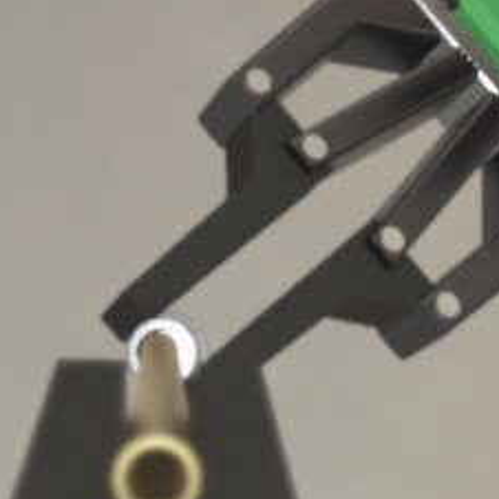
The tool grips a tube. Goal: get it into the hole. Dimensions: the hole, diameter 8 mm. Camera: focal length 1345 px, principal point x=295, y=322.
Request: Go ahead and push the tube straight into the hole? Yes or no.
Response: No. Swing the tube's tail end 5° toward the top of the picture, pivoting on its tip. Then guide it straight in.
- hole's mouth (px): x=161, y=352
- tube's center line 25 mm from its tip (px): x=159, y=365
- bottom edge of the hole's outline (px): x=161, y=378
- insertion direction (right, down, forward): [-0.07, 0.02, 1.00]
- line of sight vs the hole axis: 2°
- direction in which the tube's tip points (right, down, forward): [-0.10, -0.06, 0.99]
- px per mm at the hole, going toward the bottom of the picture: 6.4
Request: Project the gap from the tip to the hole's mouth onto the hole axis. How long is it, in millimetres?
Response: Hard to tell from nearly end-on: about 0 to 18 mm. A side view would help.
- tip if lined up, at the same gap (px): x=160, y=352
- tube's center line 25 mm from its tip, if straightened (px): x=154, y=349
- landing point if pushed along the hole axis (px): x=161, y=350
